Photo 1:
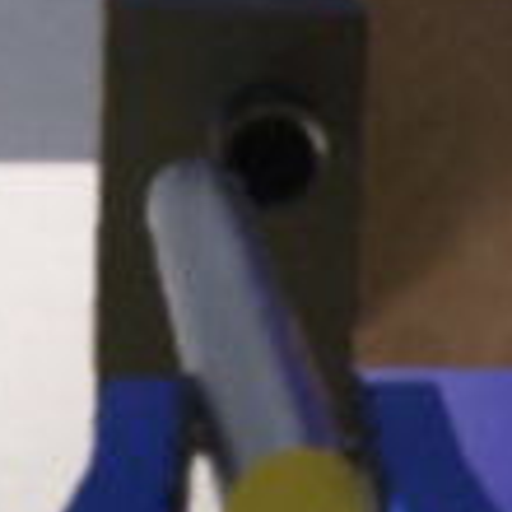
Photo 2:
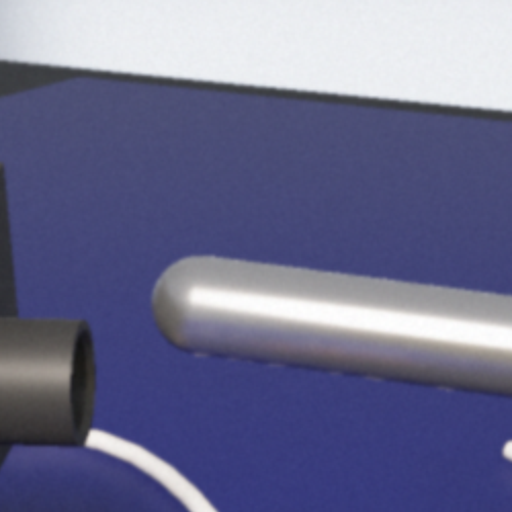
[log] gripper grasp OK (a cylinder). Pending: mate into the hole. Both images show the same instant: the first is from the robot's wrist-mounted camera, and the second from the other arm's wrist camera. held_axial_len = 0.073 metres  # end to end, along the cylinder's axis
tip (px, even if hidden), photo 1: [191, 187]
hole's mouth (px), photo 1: [275, 162]
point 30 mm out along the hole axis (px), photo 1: [299, 234]
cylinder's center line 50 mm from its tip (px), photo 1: [252, 378]
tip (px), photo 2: [153, 299]
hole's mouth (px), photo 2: [83, 383]
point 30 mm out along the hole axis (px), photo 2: [299, 389]
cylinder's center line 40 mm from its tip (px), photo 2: [454, 340]
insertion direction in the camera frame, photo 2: [-1.00, -0.03, 0.07]
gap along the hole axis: 10.4 mm
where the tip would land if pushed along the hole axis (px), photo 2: [76, 297]
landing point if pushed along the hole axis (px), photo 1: [188, 164]
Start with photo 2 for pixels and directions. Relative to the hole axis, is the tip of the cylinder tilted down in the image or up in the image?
up
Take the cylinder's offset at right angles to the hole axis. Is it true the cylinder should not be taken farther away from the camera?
No
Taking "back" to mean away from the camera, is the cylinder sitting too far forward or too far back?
too far forward
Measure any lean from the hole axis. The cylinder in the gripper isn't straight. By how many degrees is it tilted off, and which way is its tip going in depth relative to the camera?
2°, tip away from the camera
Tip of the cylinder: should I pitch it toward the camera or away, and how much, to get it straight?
Toward, 2°
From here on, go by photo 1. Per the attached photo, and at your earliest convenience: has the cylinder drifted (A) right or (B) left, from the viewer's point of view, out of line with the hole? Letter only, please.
B
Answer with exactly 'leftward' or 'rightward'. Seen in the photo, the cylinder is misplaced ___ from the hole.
leftward
